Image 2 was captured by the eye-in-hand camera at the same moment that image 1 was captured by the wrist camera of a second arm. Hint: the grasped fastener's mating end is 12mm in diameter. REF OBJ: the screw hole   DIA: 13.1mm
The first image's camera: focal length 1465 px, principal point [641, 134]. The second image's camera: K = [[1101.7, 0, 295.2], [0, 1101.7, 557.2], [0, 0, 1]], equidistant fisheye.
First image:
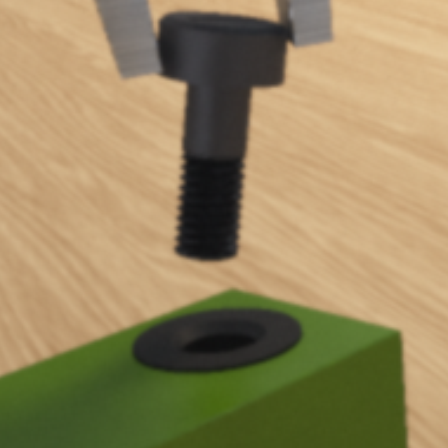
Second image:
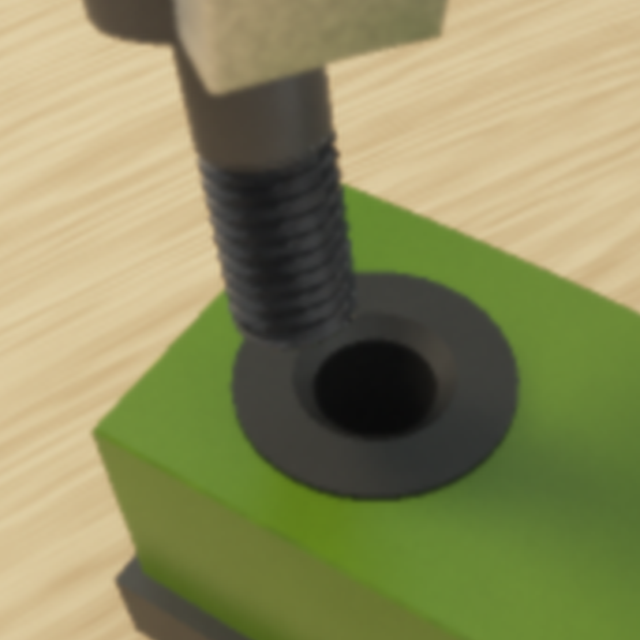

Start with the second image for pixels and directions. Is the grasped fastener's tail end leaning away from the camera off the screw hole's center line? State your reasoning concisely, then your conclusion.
Lower end at [294, 311]
20 mm back along its center line: [262, 125]
If it were straight, that would be at [278, 143]
The difference has a component of 21.7 px away from the camera
At about 7.65 px/mm, that's 21.7 / 7.65 = 2.8 mm
Its tail end leans asin(2.8 / 20) = 8° that way, so its lower end points towards the camera
Final answer: yes
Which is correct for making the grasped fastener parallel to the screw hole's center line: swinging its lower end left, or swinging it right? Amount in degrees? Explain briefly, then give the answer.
Lower end at [294, 311]
20 mm back along its center line: [262, 125]
If it were straight, that would be at [278, 143]
The difference has a component of 16.8 px left
At about 12.56 px/mm, that's 16.8 / 12.56 = 1.3 mm
Its tail end leans asin(1.3 / 20) = 4° that way, so its lower end points right
Final answer: left, 4 deg
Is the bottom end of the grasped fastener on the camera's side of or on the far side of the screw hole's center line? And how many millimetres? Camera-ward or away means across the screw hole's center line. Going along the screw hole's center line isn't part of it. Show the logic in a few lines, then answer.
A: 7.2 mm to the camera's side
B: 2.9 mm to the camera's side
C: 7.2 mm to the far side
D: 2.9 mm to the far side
The second image: lower end at [294, 311], screw hole at [375, 374]
The first image: lower end at [206, 253], screw hole at [218, 336]
Let g be the gap along the axis, d the offset away from the second image's camera, and s the offset to the right in the second image
s ≈ -7.5 mm
In the second image it looks 5.9 mm out along the axis: 0.63 g + 0.78 d + 0.04 s = 5.9
In the first image it looks 15.4 mm out along the axis: 0.94 g - 0.09 d - 0.34 s = 15.4
Solving: g = 13.4 mm, d = -2.9 mm
Final answer: B
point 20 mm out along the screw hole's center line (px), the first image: [209, 231]
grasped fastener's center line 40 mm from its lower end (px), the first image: [223, 40]
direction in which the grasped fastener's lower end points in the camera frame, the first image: [-0.13, 0.98, 0.16]
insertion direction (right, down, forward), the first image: [0.01, 0.97, 0.24]
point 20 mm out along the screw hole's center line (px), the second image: [373, 235]
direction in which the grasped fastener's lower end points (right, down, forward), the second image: [0.13, 0.60, 0.79]
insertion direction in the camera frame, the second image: [0.06, 0.49, 0.87]
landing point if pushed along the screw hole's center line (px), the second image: [303, 399]
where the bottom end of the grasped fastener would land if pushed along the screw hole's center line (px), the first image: [212, 321]
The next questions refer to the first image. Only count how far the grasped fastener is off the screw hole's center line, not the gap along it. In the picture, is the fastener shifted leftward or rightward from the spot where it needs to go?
It's shifted leftward.
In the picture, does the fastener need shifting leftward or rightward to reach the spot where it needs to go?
It needs shifting rightward.
